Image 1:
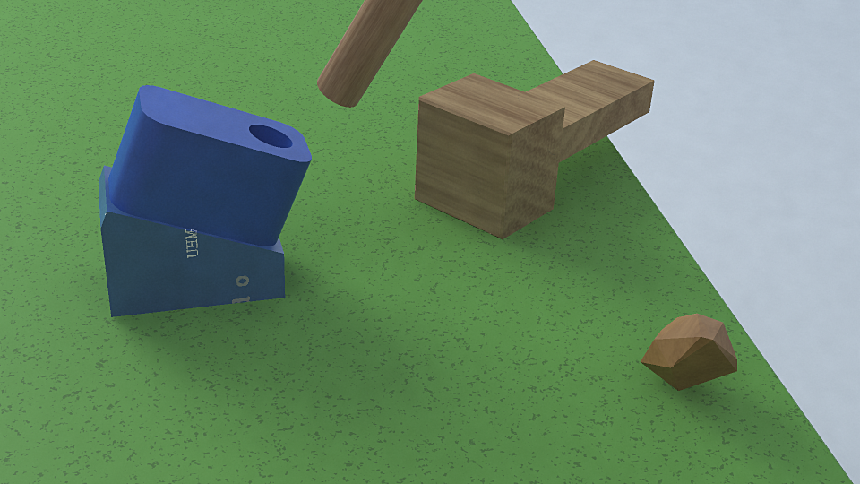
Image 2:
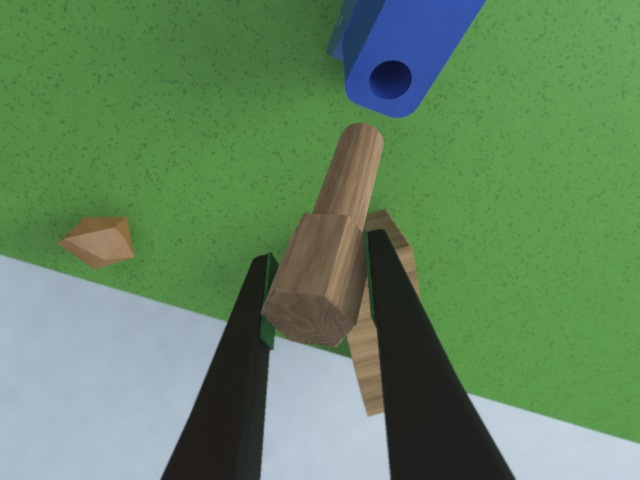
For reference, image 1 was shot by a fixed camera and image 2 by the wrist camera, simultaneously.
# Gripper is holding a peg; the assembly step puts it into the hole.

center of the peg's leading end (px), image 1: (337, 91)
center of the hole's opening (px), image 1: (270, 136)
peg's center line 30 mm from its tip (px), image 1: (377, 26)
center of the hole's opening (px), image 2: (390, 80)
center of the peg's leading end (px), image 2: (361, 142)
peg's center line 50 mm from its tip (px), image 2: (333, 232)
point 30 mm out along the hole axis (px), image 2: (399, 123)
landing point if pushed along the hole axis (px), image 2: (357, 104)
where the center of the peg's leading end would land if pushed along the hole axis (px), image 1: (310, 155)

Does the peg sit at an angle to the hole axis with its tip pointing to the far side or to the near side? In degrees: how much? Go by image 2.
far side, 5 degrees

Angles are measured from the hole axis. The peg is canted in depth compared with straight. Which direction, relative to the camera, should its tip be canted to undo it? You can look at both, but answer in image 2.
Toward the camera

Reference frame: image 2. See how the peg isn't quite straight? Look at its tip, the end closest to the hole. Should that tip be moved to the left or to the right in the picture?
Left

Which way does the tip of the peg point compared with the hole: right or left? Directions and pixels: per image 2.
Right

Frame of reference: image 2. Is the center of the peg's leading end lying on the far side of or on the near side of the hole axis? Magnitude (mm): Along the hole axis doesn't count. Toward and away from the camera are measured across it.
far side, 7.7 mm

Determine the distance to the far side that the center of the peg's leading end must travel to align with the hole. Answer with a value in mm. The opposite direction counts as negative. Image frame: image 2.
-7.7

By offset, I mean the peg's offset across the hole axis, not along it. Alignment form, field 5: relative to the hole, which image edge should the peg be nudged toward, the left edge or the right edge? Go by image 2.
Right edge

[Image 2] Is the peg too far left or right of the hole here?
left
